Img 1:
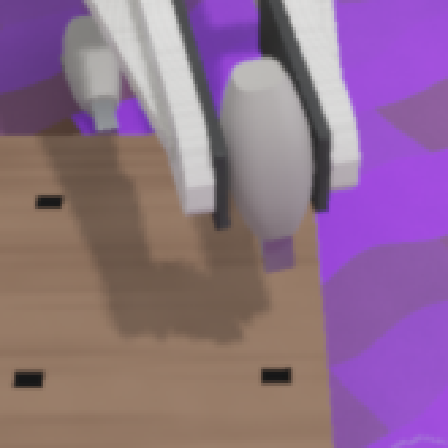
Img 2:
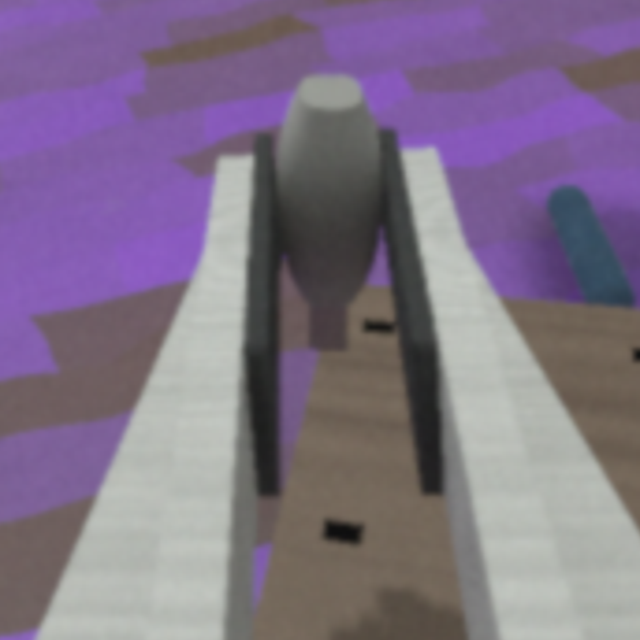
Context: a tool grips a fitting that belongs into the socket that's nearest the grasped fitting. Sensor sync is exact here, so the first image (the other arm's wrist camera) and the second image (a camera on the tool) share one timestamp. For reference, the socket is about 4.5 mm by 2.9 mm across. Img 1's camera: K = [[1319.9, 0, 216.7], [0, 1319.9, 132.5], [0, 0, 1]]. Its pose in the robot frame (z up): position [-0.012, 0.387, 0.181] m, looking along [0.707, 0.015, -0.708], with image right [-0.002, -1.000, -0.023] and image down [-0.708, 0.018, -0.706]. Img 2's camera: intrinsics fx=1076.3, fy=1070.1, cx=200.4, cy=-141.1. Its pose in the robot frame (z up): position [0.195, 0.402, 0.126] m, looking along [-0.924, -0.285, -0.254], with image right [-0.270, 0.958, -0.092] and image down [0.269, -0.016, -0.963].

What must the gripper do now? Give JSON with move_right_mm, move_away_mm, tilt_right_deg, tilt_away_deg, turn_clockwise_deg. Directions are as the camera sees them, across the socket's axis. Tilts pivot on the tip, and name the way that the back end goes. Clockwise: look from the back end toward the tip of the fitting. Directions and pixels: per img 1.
{"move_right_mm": -0.1, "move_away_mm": 0.0, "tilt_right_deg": 5, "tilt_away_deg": -5, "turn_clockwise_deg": 11}
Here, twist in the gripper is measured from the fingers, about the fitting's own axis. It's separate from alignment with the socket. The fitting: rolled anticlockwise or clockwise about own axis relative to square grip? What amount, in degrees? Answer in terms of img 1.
Unclear from this view: somewhere between 21° clockwise and 7° anticlockwise. I'd look again from closer, or from another side.
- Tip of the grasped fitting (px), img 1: (278, 264)
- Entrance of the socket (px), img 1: (275, 375)
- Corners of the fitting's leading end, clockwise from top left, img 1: (262, 261), (291, 255), (295, 267), (265, 274)
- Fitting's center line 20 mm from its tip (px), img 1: (266, 150)
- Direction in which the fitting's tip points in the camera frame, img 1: [0.11, 0.76, 0.64]
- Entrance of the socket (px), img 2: (342, 532)
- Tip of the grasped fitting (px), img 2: (327, 342)
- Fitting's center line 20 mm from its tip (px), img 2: (329, 190)
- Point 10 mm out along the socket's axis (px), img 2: (337, 460)
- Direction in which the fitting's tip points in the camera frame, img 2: [0.03, 0.93, 0.36]
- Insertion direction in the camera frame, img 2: [0.09, 0.96, 0.25]
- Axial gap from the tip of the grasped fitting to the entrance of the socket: 25.4 mm
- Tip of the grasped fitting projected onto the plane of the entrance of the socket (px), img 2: (341, 531)
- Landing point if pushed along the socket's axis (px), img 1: (276, 375)
